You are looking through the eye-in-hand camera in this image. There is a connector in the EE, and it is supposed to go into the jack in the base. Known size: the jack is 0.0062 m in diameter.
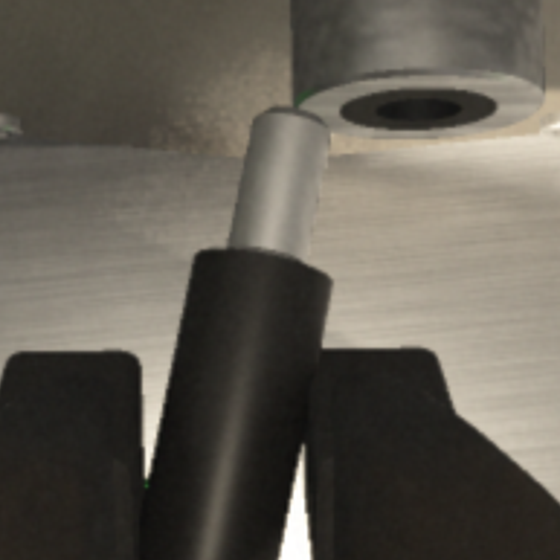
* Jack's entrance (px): [418, 109]
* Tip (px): [294, 116]
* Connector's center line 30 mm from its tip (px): [208, 547]
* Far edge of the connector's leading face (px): [295, 125]
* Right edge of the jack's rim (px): [462, 108]
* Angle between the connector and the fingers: 59 degrees
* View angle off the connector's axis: 72 degrees
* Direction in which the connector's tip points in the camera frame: [0.19, -0.96, 0.19]
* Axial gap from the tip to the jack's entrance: 1.5 mm
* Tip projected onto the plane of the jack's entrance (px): [294, 95]
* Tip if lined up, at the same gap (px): [418, 129]
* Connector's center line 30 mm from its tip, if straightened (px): [301, 557]
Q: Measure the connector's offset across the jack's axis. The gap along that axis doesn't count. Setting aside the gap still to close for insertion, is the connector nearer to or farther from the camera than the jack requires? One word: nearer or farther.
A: nearer
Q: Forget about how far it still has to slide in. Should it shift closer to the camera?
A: No
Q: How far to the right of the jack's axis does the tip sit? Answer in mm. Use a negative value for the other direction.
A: -8.6
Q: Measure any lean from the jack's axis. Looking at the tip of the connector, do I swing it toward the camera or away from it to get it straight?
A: Toward
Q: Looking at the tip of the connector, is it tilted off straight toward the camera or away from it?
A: Away
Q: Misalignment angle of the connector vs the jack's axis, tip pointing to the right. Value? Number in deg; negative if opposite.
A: 12
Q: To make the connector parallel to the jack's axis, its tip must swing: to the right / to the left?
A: Left
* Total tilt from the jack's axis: 12 degrees
